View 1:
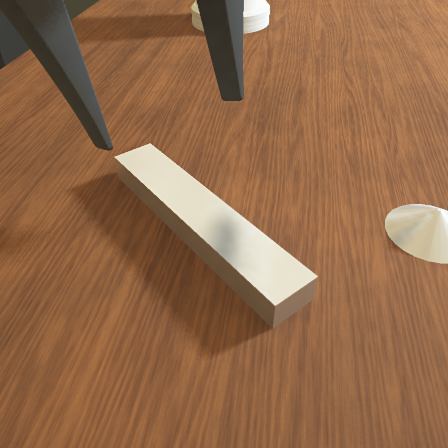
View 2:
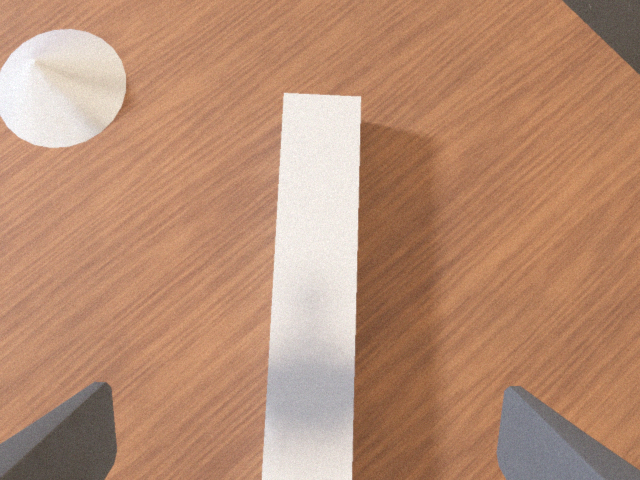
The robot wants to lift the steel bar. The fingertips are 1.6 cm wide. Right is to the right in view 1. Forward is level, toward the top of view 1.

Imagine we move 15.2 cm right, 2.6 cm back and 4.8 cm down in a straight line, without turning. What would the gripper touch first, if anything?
Nothing
